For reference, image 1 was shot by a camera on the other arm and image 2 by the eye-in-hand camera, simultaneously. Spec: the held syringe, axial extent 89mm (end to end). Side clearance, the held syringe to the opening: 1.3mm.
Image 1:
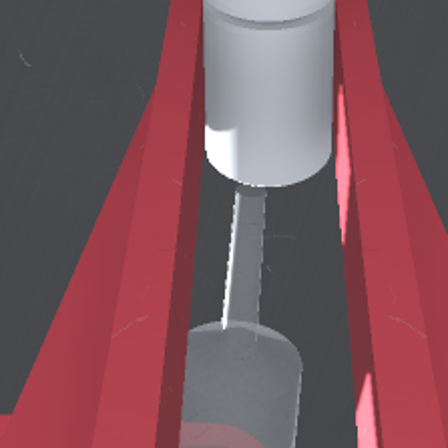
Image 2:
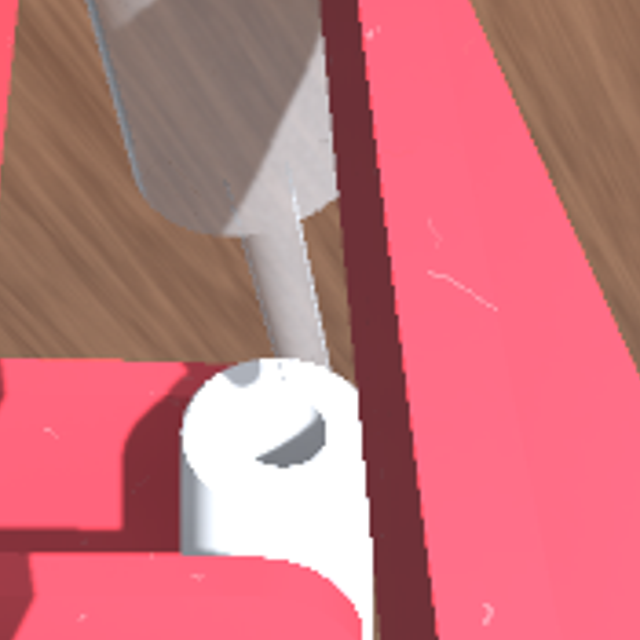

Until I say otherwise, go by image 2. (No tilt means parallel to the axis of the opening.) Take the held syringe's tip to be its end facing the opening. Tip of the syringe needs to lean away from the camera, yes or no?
No
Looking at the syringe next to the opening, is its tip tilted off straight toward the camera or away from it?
Its tip is tilted off away from the camera.
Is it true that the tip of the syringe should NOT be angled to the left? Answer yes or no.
no
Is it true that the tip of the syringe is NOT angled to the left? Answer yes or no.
yes
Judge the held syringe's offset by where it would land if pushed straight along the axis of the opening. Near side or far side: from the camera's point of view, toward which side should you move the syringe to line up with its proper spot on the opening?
Far side
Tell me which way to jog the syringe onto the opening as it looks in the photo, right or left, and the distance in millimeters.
Left, 2 millimeters
